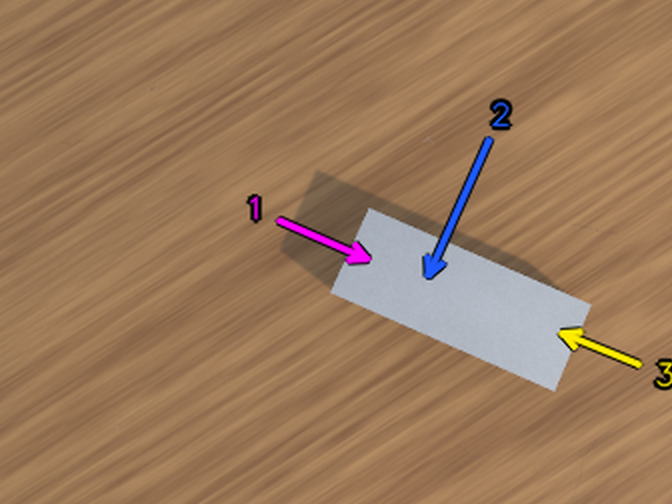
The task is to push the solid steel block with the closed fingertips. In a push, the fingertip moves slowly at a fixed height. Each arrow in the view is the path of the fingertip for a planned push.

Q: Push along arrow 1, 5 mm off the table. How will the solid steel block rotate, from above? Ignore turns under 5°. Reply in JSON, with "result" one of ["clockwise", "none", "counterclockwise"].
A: {"result": "none"}
